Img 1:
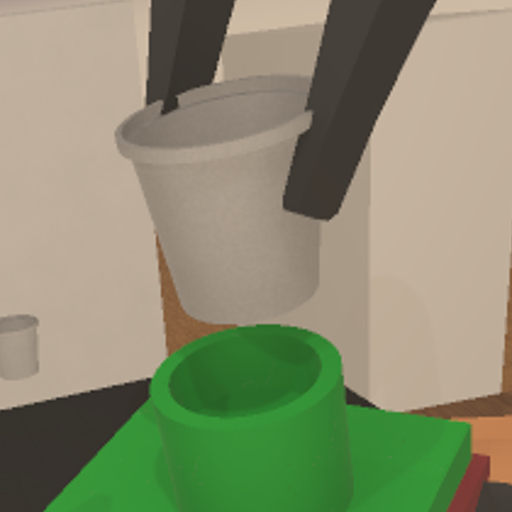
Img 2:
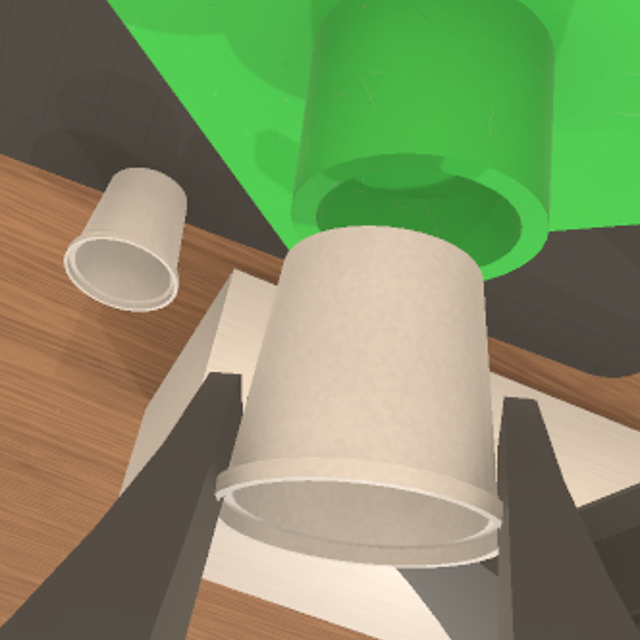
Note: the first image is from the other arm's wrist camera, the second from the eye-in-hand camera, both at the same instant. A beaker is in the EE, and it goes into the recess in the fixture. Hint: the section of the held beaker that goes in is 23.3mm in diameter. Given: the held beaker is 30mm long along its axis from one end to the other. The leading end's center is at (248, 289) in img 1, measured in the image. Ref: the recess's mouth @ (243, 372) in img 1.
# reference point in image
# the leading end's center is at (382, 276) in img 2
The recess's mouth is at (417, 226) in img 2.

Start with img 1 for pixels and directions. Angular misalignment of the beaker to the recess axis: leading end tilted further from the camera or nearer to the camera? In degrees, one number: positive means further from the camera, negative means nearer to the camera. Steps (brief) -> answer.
If it were straight, the beaker would be seen about 64° from end-on
It's seen about 64° from end-on
Its back end leans 64 - 64 = 0°
Answer: 0

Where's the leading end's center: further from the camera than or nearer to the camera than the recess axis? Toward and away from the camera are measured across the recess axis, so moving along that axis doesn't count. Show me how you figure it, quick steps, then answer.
Img 1: leading end at (248, 289), recess at (243, 372)
Img 2: leading end at (382, 276), recess at (417, 226)
Let g be the gap along the axis, d the offset away from img 1's camera, and s the offset to the right in img 1
s ≈ 3.1 mm
In img 1 it looks 13.7 mm out along the axis: 0.85 g + 0.53 d - 0.01 s = 13.7
In img 2 it looks 6.2 mm out along the axis: 0.86 g - 0.33 d - 0.38 s = 6.2
Solving: g = 11.5 mm, d = 7.5 mm
Answer: Further

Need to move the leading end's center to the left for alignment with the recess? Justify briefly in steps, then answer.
Leading end at (248, 289), recess at (243, 372)
Gap along the axis ≈ 11.5 mm
Pushed straight in, it lands at (258, 347)
Its miss has a component of 18.4 px to the right
Scale that way ≈ 5.86 px/mm
Offset = 18.4 / 5.86 = 3.1 mm
Answer: Yes
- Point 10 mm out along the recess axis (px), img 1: (234, 321)
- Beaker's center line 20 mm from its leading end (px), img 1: (230, 175)
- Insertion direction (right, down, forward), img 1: [0.22, 0.81, 0.54]
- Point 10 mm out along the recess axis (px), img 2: (411, 296)
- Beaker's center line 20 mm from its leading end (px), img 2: (366, 436)
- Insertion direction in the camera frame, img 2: [0.12, -0.90, 0.41]
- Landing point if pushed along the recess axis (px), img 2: (390, 193)
